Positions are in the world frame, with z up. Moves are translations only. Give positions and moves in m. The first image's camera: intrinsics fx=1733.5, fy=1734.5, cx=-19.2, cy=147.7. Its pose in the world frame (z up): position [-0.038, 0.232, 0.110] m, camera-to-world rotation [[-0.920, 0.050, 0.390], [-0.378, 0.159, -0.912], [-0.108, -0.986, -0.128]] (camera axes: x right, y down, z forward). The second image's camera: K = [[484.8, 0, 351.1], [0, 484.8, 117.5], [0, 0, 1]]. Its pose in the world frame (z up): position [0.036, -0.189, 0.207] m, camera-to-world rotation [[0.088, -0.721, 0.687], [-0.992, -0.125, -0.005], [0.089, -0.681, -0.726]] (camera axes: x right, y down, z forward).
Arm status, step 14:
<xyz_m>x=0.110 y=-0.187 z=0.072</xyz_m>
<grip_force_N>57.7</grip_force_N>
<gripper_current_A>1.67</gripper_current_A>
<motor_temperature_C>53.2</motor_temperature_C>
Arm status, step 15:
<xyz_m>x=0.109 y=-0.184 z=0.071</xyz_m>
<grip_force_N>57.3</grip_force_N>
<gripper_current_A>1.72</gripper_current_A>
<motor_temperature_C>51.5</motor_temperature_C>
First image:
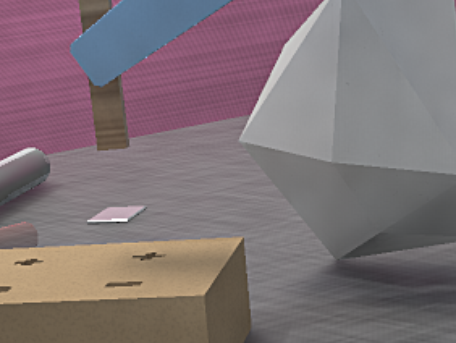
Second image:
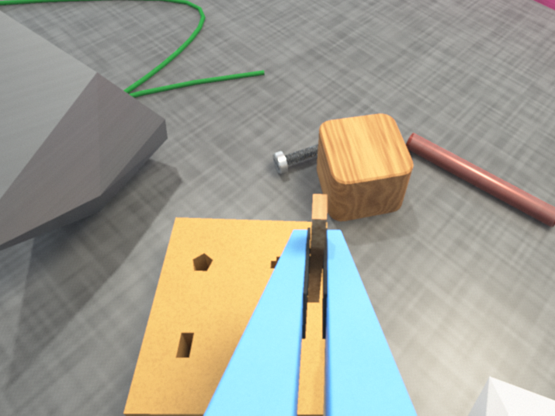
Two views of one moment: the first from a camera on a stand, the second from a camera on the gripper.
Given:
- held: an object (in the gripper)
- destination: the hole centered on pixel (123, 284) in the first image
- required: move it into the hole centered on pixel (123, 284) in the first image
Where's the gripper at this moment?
x=0.109 y=-0.184 z=0.071
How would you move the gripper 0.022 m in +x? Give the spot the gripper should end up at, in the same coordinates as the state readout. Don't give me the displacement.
x=0.131 y=-0.184 z=0.071
